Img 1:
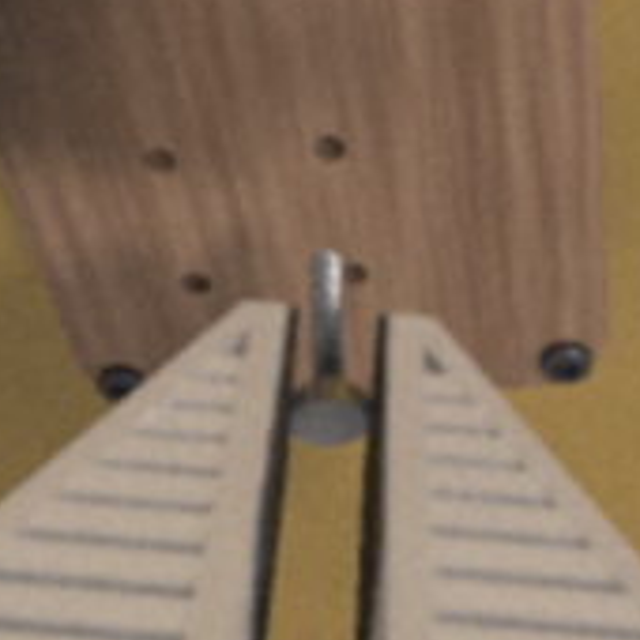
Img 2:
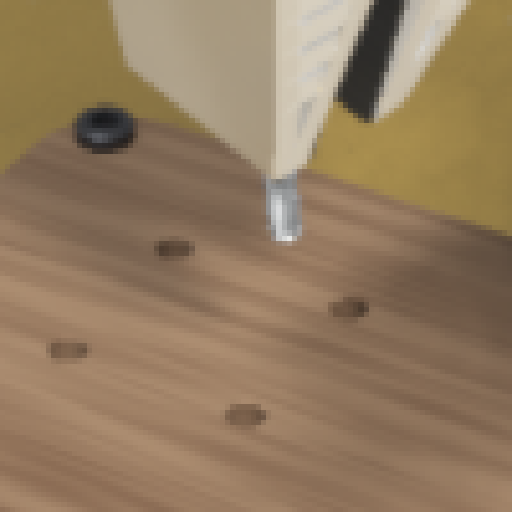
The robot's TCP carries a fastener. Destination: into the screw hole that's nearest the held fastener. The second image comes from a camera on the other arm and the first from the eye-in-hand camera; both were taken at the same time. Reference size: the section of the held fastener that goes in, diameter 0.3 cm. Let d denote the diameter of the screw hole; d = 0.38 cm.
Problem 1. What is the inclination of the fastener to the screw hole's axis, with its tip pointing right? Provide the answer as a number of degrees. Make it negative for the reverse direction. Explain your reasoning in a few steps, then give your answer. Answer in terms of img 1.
Tip at [325, 260]
10 mm back along its center line: [327, 338]
If it were straight, that would be at [317, 334]
The difference has a component of 9.6 px right
At about 10.73 px/mm, that's 9.6 / 10.73 = 0.9 mm
Its tail end leans asin(0.9 / 10) = 5° that way, so its tip points left
=> -5
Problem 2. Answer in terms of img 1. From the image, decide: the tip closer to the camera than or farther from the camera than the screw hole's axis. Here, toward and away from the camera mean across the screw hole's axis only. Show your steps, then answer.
Img 1: tip at [325, 260], screw hole at [327, 149]
Img 2: tip at [286, 232], screw hole at [245, 413]
Let g be the gap along the axis, d the offset away from img 1's camera, and s the offset to the right in img 1
s ≈ 0.9 mm
In img 1 it looks 10.8 mm out along the axis: 0.63 g + 0.77 d = 10.8
In img 2 it looks 3.5 mm across the axis (right is positive): -0.73 d - 0.68 s = 3.5
Solving: g = 24.0 mm, d = -5.6 mm
=> closer
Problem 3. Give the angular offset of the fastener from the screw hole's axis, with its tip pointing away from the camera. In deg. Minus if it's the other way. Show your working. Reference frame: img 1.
If it were straight, the fastener would be seen about 44° from end-on
It's seen about 47° from end-on
Its tail end leans 47 - 44 = 3° farther from the camera, so its tip points closer to the camera
=> -3
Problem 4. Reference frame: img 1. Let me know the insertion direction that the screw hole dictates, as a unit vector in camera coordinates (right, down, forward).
[0.08, -0.65, 0.75]
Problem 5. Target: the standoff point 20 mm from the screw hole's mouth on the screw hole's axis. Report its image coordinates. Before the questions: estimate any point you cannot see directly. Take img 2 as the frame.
[246, 239]
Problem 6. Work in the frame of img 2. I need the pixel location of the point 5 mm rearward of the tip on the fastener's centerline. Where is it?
[281, 187]
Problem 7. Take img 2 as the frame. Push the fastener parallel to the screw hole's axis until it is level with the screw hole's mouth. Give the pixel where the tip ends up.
[283, 443]
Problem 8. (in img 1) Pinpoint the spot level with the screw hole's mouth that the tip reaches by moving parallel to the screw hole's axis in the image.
[339, 111]
